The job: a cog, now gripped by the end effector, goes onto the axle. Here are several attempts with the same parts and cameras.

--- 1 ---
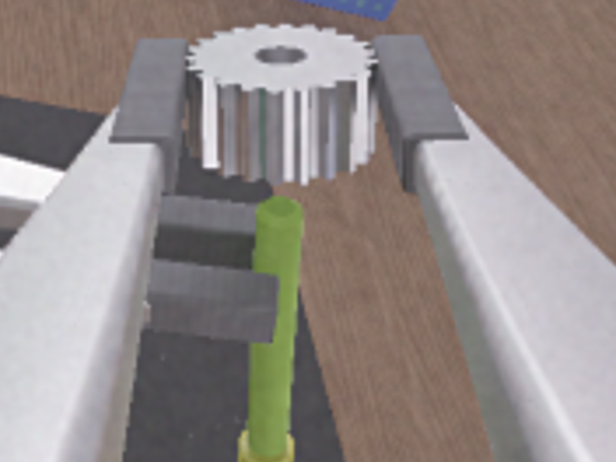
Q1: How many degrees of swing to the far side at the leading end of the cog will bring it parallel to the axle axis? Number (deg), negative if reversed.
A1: 13

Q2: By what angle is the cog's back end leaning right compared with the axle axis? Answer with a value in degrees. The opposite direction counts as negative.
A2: -3

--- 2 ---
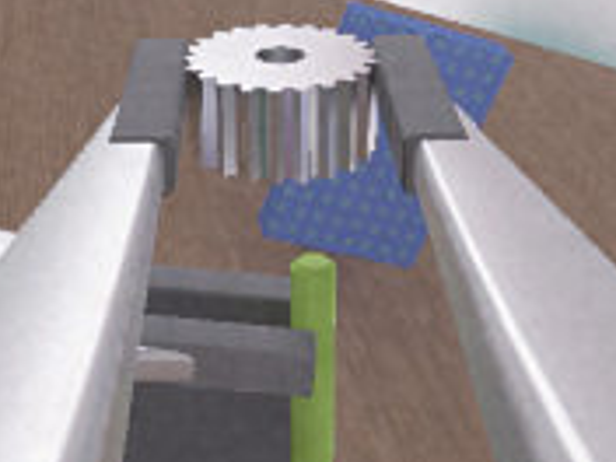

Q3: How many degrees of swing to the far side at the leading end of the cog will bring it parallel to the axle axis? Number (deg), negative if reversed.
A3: 0

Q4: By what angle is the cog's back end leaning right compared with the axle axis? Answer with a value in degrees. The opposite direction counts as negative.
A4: 0

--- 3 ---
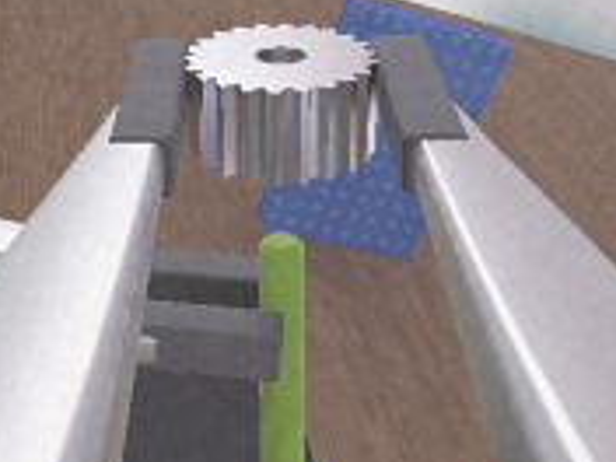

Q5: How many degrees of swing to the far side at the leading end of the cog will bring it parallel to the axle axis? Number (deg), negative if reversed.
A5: 0

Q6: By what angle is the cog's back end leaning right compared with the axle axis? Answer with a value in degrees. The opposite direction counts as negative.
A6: 0

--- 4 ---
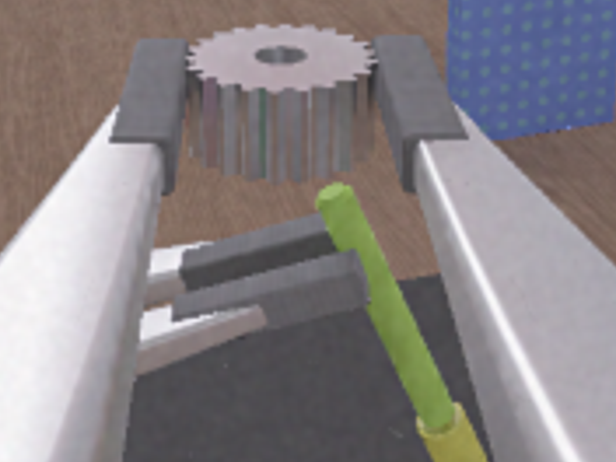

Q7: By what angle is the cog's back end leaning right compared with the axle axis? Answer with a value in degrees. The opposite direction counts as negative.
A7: 23

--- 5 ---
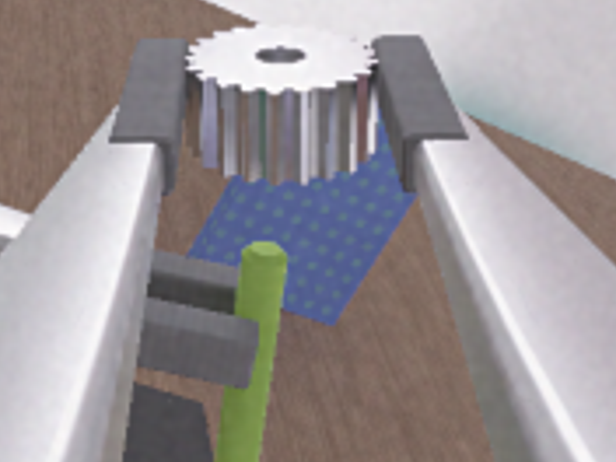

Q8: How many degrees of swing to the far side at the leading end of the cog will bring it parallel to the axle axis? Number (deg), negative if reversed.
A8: -3

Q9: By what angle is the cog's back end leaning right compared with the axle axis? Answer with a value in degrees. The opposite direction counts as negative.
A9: -7

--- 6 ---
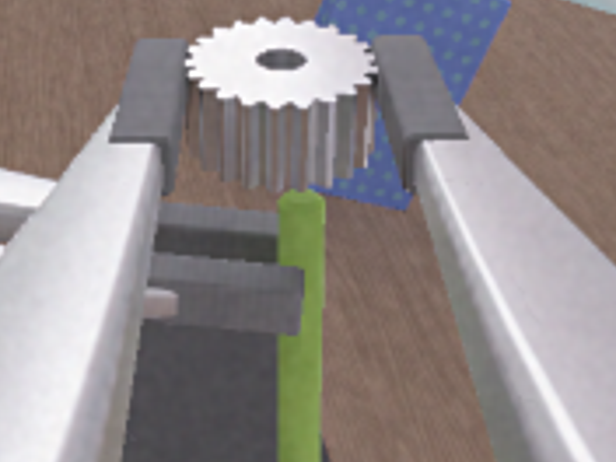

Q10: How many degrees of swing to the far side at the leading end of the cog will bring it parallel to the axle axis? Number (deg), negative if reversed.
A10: -4

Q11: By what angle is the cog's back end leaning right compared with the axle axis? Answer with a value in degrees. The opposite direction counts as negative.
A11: 1
